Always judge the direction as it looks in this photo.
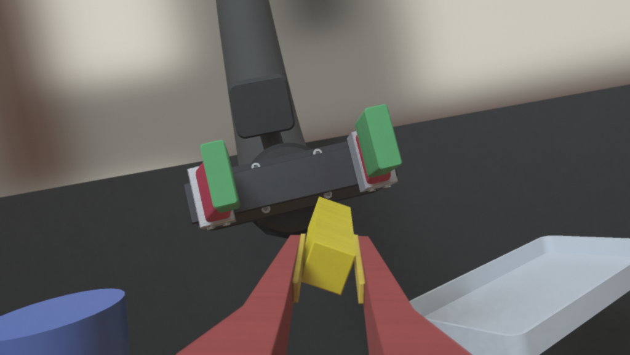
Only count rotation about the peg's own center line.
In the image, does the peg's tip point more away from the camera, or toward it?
Away
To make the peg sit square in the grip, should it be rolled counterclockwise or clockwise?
Counterclockwise
